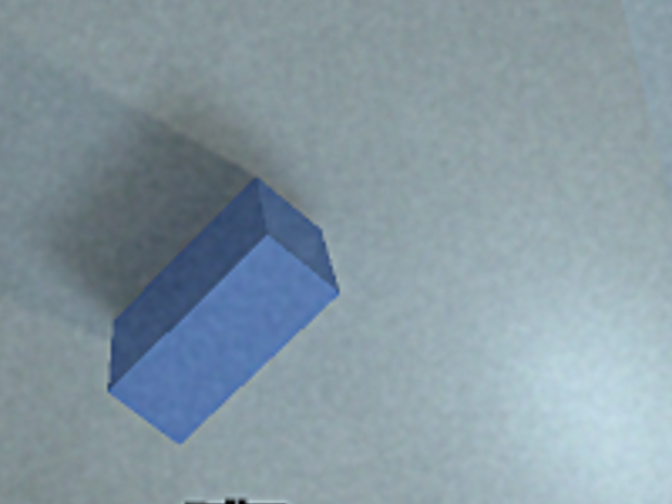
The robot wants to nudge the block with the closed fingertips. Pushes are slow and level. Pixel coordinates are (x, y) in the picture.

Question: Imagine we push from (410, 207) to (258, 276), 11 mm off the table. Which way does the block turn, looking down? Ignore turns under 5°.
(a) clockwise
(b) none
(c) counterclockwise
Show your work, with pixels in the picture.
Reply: In the picture, it goes mostly left.
The center of mass is at (218, 308). Projected to the push's height, it's at (217, 296).
The push's line passes through the center of mass.
Pushing left, through the center of mass, slides it with almost no turn.
Answer: b
